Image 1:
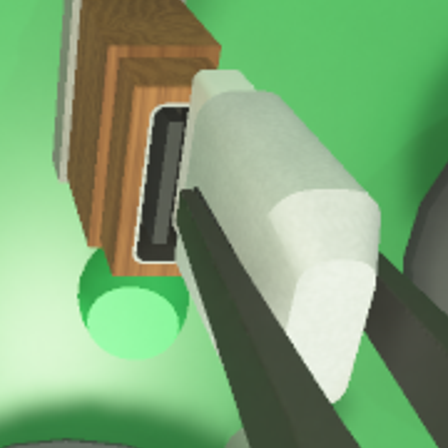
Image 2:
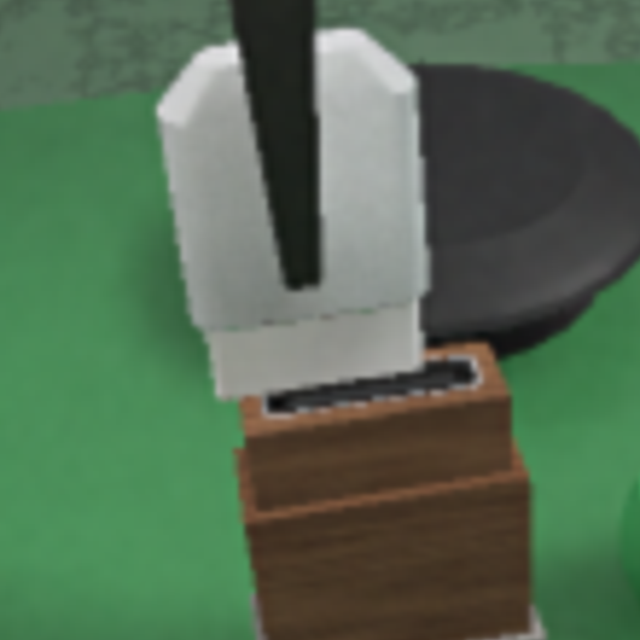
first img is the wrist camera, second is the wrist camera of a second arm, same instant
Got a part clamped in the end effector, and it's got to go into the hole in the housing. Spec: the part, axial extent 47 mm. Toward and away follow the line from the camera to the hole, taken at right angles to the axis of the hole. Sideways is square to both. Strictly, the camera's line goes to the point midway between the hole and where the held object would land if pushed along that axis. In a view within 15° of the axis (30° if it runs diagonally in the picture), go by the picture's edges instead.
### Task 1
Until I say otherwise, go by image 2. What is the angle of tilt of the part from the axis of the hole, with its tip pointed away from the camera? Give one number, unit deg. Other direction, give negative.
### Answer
0
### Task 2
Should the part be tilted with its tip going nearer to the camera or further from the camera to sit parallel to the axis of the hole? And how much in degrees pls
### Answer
0 deg
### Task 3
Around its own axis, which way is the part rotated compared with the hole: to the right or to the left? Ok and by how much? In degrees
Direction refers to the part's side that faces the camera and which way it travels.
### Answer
0 deg
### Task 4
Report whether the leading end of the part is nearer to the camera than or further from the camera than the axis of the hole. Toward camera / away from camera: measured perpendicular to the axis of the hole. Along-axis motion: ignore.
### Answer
further
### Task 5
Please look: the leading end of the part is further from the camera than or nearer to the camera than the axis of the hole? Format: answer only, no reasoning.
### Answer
further
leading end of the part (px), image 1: [206, 152]
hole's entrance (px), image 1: [168, 187]
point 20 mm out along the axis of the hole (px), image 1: [202, 253]
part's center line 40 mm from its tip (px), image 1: [298, 298]
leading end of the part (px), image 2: [318, 372]
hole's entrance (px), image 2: [369, 384]
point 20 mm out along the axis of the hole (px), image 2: [357, 254]
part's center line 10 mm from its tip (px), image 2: [310, 309]
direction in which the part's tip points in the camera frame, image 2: [0.04, 0.74, 0.67]
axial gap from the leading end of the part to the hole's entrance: 0.2 mm
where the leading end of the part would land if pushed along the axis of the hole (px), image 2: [318, 373]
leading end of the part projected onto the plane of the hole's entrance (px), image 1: [205, 152]
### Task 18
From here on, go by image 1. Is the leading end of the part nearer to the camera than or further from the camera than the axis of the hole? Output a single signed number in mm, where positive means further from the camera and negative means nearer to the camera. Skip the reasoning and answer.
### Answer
-2.7
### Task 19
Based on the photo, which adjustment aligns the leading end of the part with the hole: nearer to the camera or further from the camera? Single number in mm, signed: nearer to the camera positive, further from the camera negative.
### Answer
-2.7
